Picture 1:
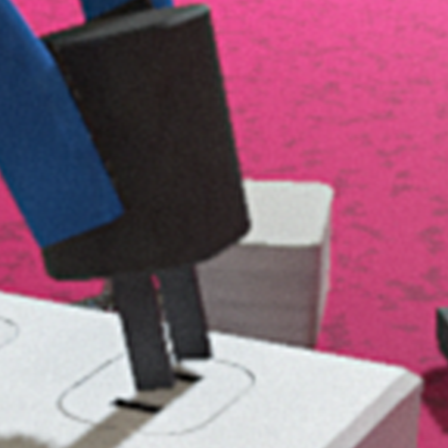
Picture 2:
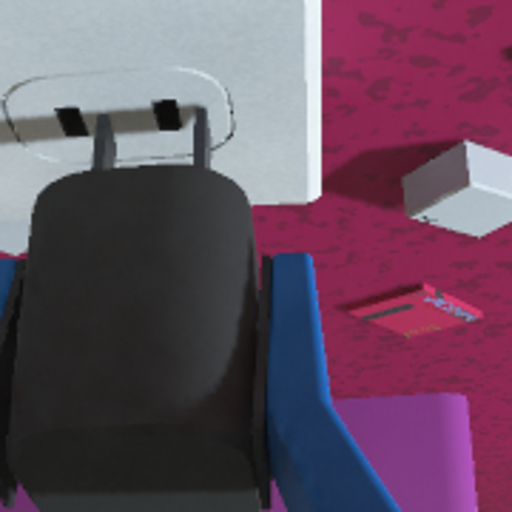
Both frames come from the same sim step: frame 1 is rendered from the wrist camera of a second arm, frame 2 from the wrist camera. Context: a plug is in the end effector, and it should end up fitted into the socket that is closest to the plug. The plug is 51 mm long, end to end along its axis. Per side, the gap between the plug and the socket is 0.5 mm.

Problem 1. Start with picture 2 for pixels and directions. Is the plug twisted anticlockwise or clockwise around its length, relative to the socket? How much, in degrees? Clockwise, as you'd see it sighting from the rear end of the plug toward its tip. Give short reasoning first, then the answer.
Across its tip, its midline runs from [101, 128] to [208, 120]
Matched to the socket, that would run from [101, 128] to [209, 121]
So it's rolled about 1° anticlockwise
Final answer: 1° anticlockwise

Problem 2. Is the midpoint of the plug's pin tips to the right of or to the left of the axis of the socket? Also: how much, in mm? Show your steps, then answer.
Tip at [154, 124], socket at [119, 119]
Gap along the axis ≈ 0.8 mm
Pushed straight in, it lands at [155, 118]
Its miss has a component of 35.5 px to the right
Scale that way ≈ 7.62 px/mm
Offset = 35.5 / 7.62 = 4.7 mm
Final answer: 4.7 mm right

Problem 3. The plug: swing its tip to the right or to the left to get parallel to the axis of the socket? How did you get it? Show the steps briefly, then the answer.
Tip at [154, 124]
50 mm back along its center line: [141, 481]
If it were straight, that would be at [156, 510]
The difference has a component of 15.9 px to the left
At about 9.07 px/mm, that's 15.9 / 9.07 = 1.8 mm
Its rear end leans asin(1.8 / 50) = 2° that way, so its tip points to the right
Final answer: Left

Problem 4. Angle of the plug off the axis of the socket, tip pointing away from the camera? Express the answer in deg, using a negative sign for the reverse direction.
13
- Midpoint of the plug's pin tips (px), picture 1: [175, 375]
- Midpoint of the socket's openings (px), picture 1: [157, 390]
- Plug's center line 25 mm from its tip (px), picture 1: [140, 210]
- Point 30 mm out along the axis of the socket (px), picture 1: [157, 191]
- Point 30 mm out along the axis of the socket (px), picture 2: [115, 338]
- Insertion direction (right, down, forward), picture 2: [-0.06, -0.95, 0.32]
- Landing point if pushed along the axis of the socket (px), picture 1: [175, 380]

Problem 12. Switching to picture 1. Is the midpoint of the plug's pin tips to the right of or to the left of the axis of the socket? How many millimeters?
2.7 mm right
